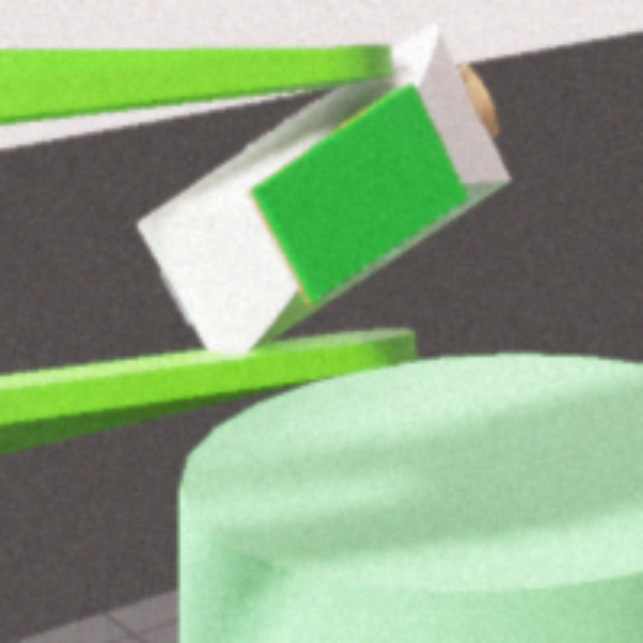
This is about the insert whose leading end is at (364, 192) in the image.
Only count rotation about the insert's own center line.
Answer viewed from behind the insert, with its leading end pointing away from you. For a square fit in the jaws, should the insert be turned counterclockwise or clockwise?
Counterclockwise
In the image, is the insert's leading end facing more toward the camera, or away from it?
Toward
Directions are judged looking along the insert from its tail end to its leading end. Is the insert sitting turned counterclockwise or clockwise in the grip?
Clockwise
